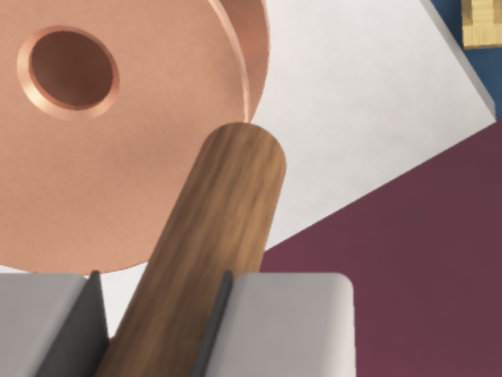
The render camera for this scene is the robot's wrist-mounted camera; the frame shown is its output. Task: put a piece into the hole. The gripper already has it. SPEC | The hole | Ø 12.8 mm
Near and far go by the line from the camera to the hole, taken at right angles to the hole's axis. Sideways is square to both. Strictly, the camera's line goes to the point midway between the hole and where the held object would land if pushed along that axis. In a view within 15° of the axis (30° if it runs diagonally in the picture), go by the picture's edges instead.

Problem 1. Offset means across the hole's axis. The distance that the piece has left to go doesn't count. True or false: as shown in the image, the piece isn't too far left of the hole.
True
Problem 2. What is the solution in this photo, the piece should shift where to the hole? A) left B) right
A
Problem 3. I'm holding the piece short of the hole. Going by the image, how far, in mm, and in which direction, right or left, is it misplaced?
28 mm, right
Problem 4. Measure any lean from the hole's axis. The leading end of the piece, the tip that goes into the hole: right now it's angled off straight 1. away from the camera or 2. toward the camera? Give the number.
1
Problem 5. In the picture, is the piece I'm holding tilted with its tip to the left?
No
